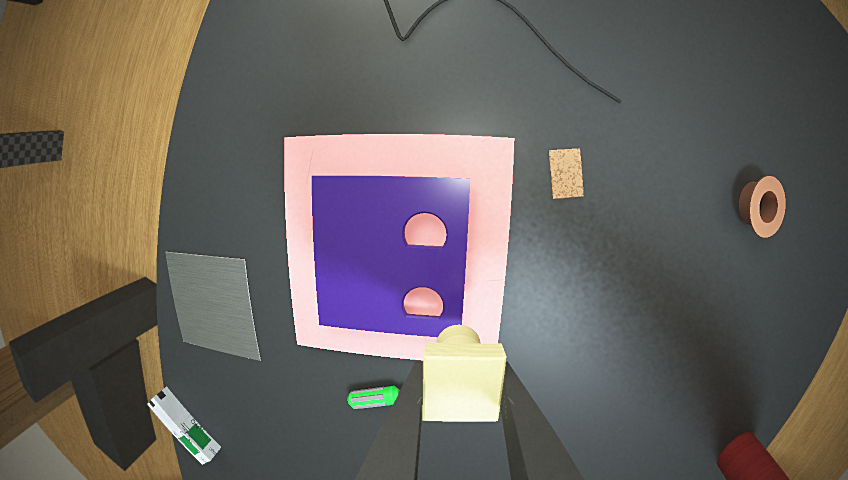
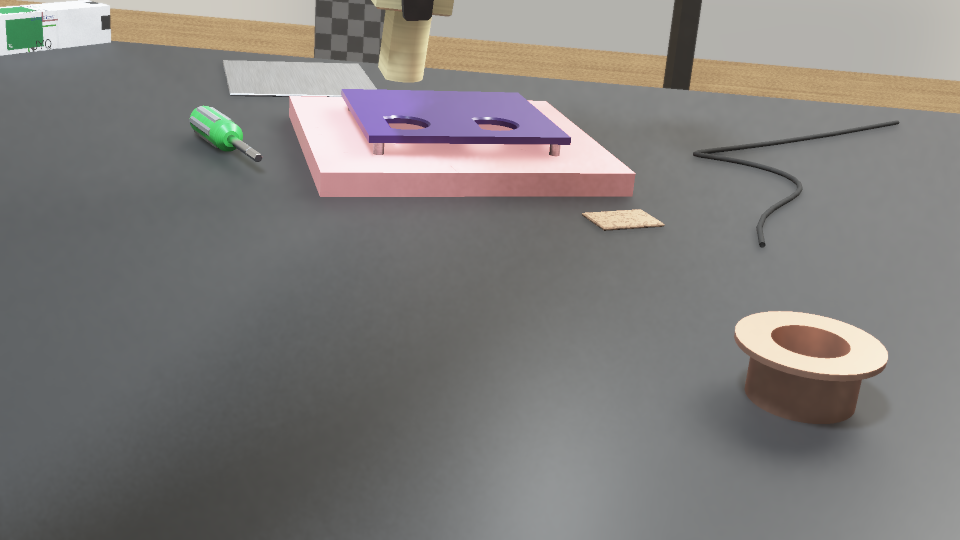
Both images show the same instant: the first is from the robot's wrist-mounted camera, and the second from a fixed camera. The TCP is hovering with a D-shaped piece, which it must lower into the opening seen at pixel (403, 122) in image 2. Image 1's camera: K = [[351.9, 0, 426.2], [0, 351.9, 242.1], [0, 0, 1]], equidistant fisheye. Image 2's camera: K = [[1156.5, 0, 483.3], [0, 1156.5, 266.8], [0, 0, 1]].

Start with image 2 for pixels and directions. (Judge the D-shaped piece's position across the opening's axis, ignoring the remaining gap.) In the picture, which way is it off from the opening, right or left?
left
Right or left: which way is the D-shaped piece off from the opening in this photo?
It's off to the left.
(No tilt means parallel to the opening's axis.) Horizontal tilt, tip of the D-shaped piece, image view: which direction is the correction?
Right
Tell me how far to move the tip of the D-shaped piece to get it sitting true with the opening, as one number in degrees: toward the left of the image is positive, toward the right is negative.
-5°
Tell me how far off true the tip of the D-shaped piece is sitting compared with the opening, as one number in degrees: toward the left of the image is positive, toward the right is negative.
5°
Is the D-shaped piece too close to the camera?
Yes.
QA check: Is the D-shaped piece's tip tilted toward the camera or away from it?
The tip is tilted 3° away from the camera.
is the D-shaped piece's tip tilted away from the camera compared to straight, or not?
yes
